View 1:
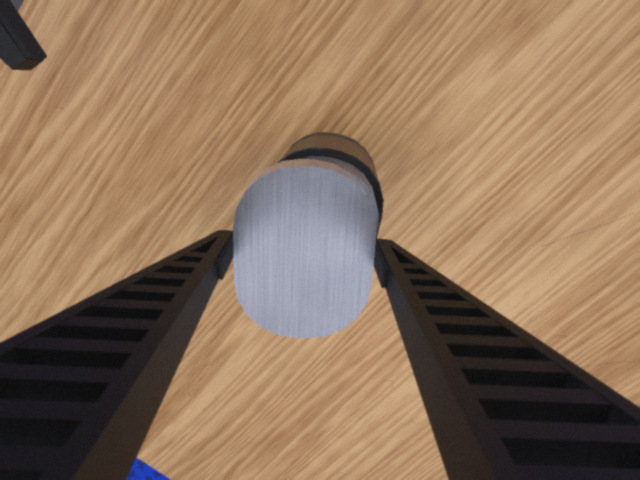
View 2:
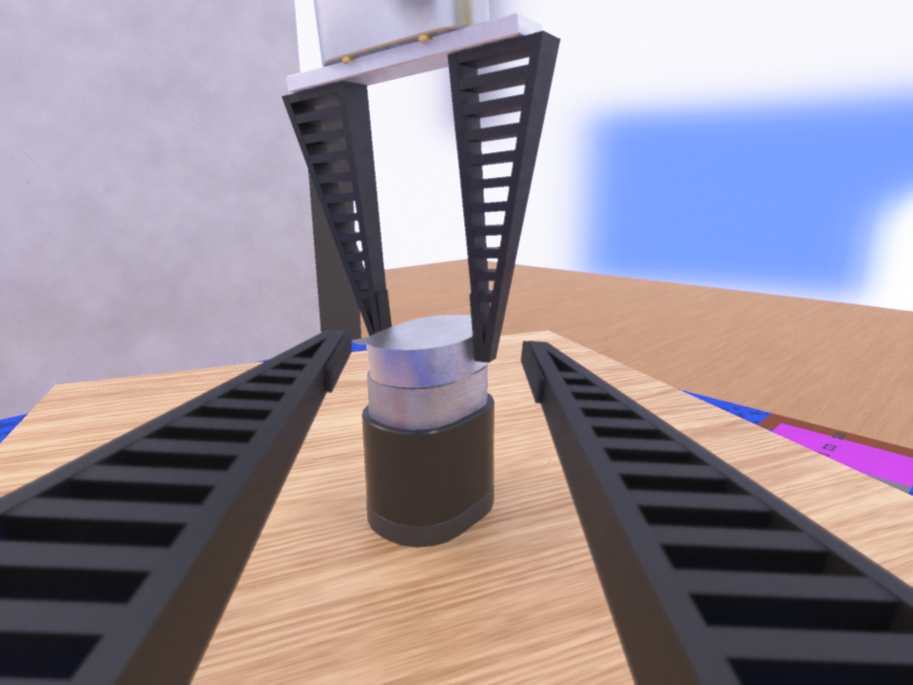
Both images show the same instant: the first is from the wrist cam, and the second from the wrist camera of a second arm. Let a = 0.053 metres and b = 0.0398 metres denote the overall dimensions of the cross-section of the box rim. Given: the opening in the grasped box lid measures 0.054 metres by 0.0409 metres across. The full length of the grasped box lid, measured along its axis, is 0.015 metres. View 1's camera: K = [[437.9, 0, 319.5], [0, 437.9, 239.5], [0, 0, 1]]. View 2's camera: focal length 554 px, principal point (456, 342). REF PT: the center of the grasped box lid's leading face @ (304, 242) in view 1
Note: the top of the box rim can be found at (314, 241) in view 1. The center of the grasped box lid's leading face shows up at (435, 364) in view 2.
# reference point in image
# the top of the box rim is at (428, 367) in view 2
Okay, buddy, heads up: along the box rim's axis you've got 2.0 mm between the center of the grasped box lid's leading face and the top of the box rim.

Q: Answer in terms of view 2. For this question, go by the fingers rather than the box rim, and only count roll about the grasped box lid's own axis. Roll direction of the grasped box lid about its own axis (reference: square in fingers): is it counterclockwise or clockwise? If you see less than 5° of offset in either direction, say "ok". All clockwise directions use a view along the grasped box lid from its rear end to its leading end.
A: ok
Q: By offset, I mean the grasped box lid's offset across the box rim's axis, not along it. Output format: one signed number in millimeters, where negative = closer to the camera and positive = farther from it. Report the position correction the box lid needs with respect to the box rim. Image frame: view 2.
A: 1.9
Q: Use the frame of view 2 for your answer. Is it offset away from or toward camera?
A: Toward
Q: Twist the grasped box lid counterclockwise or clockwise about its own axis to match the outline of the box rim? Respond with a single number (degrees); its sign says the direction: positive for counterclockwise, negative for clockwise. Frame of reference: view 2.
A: -8.6
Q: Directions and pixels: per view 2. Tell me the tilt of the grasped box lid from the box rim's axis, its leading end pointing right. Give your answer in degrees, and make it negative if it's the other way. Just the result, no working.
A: 4.3
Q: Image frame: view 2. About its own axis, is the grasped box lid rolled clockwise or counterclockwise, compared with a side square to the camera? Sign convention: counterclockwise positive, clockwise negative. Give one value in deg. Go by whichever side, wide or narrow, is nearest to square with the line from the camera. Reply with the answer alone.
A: -34.8
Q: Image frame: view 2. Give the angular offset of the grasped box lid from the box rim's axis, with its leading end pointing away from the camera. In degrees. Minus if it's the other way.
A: -1.1
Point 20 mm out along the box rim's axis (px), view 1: (310, 264)
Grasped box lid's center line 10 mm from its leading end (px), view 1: (304, 252)
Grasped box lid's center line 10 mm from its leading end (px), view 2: (432, 341)
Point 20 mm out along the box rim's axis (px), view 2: (427, 321)
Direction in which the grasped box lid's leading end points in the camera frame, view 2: [0.08, 0.96, 0.25]
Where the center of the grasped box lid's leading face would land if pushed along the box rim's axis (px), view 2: (435, 369)
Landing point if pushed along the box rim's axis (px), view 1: (305, 240)
